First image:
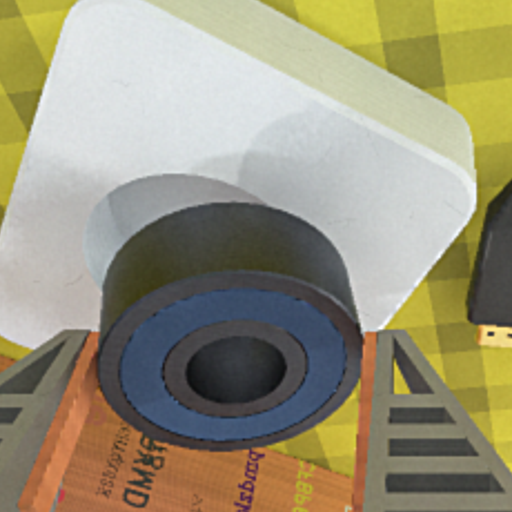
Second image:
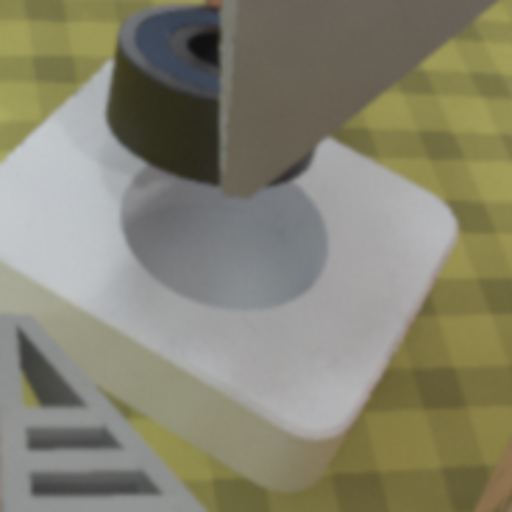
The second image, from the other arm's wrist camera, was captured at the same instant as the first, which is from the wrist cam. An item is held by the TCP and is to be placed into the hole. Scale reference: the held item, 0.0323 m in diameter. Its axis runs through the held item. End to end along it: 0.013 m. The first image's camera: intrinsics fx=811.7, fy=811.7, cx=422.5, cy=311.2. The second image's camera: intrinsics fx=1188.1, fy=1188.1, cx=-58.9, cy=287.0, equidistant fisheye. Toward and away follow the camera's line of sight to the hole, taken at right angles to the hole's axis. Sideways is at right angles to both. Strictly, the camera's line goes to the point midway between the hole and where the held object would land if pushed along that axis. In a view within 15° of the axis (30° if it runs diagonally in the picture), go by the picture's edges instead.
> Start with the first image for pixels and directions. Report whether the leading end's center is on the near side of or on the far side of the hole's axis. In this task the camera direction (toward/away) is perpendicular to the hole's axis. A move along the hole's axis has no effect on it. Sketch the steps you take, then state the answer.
The first image: leading end at (230, 300), hole at (197, 266)
The second image: leading end at (210, 128), hole at (225, 225)
Let g be the gap along the axis, d the offset away from the first image's camera, and s the offset to the right in the first image
s ≈ 5.6 mm
In the first image it looks 3.0 mm out along the axis: 0.68 g + 0.73 d - 0.02 s = 3.0
In the second image it looks -6.5 mm across the axis (right is positive): 1.0 d + 0.1 s = -6.5
Solving: g = 12.2 mm, d = -7.1 mm
Answer: Near side
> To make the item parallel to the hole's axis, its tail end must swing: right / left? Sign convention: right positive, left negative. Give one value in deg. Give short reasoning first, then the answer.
Leading end at (230, 300)
10 mm back along its center line: (235, 353)
If it were straight, that would be at (217, 354)
The difference has a component of 17.2 px right
At about 8.12 px/mm, that's 17.2 / 8.12 = 2.1 mm
Its tail end leans asin(2.1 / 10) = 12° that way, so its leading end points left
Answer: -12
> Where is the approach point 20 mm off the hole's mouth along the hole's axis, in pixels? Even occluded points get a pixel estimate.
(167, 364)
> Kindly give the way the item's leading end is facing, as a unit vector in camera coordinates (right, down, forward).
[-0.22, -0.68, 0.70]
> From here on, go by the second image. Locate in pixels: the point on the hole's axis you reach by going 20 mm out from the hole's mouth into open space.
(254, 131)
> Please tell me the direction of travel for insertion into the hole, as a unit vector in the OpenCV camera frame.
[-0.03, 0.63, 0.78]
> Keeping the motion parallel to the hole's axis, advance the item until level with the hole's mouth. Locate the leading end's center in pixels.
(195, 185)
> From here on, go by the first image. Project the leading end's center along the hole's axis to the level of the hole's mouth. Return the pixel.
(245, 242)
